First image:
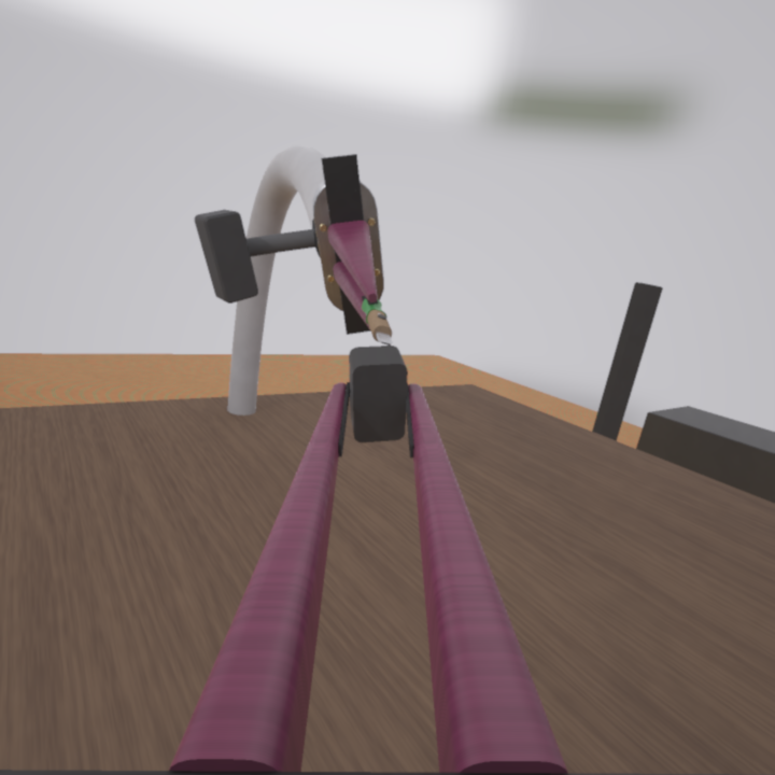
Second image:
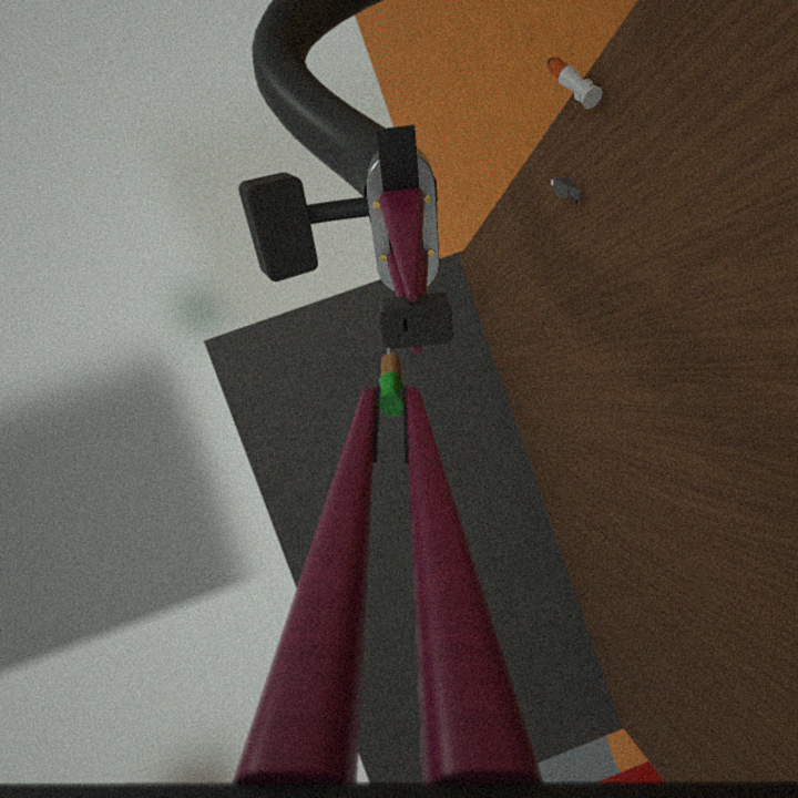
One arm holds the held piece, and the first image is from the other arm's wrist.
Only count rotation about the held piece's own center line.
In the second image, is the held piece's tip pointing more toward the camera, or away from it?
away

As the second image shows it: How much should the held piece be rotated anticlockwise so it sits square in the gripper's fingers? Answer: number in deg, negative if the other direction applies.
-25.3

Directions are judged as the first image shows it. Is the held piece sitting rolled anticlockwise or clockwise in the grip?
clockwise

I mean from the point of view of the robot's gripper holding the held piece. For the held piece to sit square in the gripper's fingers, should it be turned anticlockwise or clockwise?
clockwise

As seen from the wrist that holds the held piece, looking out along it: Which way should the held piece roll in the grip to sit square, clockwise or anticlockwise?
clockwise
